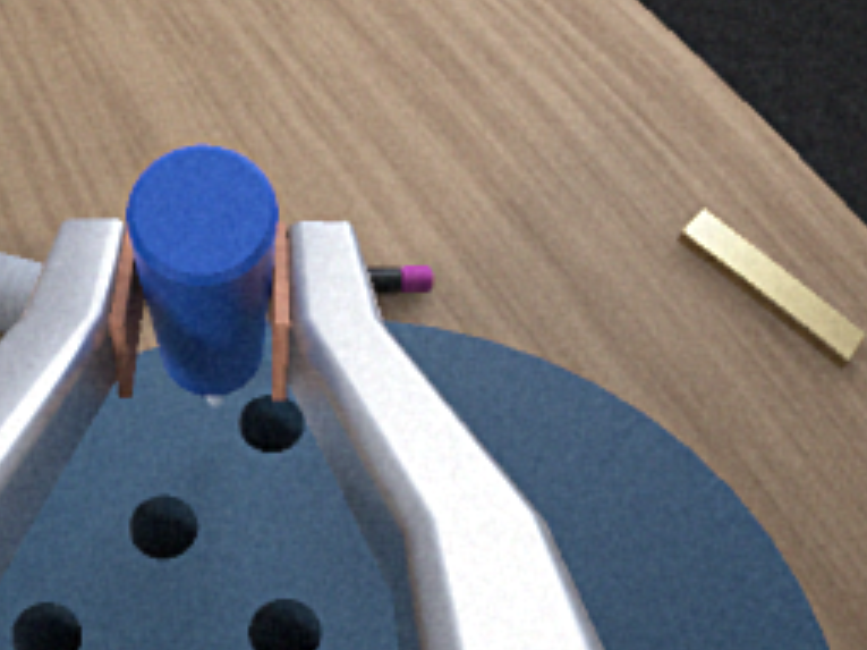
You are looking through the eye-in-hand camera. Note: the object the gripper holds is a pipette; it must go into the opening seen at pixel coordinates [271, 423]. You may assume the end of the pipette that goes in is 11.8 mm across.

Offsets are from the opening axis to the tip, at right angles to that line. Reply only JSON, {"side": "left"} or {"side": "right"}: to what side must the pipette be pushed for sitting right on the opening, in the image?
{"side": "right"}
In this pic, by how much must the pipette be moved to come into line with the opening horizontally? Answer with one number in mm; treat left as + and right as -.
-11.7 mm
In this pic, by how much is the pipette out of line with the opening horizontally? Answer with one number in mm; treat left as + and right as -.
+11.7 mm
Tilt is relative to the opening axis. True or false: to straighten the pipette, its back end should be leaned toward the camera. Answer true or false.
false
